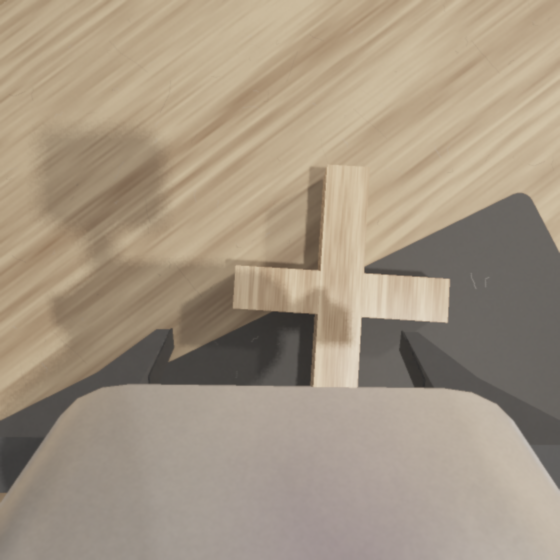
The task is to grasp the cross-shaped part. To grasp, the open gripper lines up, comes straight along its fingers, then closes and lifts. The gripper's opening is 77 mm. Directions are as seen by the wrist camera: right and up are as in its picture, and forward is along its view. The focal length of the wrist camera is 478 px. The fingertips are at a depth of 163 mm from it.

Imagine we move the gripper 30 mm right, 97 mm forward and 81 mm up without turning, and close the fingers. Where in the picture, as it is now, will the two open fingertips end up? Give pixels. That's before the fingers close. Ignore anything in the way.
(268, 168) and (410, 168)

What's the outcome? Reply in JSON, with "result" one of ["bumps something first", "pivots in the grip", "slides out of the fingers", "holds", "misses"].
{"result": "holds"}

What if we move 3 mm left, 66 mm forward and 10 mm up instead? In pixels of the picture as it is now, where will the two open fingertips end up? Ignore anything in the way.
(198, 299) and (360, 301)

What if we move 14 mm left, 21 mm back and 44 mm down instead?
(111, 493) and (370, 497)

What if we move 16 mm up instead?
(173, 291) and (400, 293)

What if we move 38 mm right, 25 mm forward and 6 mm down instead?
(284, 345) and (481, 347)

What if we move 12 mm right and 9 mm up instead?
(208, 311) and (434, 313)

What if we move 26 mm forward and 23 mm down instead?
(188, 388) and (383, 391)

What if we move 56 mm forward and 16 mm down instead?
(200, 358) and (369, 360)
